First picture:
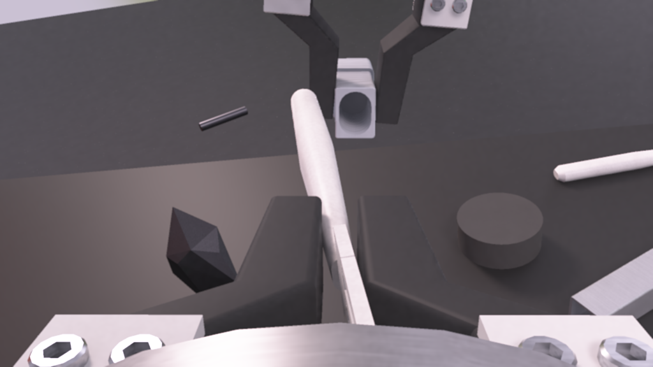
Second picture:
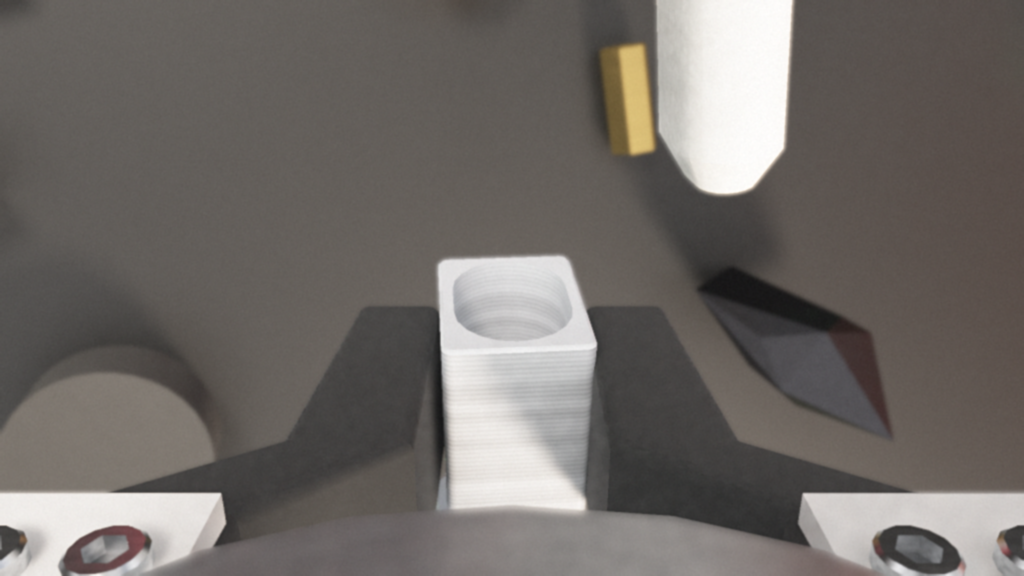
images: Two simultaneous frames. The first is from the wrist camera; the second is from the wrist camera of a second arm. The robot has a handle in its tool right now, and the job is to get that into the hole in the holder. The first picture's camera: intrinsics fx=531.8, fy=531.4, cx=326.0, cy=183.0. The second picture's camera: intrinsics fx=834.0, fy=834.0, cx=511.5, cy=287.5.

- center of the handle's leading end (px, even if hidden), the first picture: (304, 106)
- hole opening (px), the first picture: (355, 113)
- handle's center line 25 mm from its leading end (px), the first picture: (308, 123)
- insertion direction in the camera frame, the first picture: [0.02, -0.38, 0.93]
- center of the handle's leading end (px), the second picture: (718, 175)
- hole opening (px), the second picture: (511, 298)
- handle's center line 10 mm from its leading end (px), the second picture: (719, 75)
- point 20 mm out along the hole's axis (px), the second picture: (513, 129)
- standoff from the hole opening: 1.7 cm
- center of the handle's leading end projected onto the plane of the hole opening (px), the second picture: (697, 326)
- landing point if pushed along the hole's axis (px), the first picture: (306, 95)
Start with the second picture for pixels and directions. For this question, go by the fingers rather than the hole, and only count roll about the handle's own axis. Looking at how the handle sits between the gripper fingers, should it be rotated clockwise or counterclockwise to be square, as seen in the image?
Clockwise
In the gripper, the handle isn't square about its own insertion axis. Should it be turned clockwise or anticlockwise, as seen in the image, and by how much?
clockwise, 6°
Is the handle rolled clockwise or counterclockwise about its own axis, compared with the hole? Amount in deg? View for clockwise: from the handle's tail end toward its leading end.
6 degrees counterclockwise
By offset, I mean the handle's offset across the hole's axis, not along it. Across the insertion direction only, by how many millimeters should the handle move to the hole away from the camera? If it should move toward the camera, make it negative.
+3 mm
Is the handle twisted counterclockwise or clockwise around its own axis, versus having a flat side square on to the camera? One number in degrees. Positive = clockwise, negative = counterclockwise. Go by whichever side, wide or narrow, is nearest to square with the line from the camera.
-23
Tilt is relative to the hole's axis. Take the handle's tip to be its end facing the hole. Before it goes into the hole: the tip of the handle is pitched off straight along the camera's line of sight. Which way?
Away from the lens
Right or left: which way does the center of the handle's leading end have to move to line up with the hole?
left
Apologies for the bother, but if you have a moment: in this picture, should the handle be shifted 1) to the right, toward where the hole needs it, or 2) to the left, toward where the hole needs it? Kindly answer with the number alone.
2
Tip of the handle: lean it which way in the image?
Left
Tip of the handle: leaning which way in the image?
Right
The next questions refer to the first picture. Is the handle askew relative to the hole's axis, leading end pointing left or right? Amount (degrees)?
7 degrees left
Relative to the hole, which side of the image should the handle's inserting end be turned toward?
Right
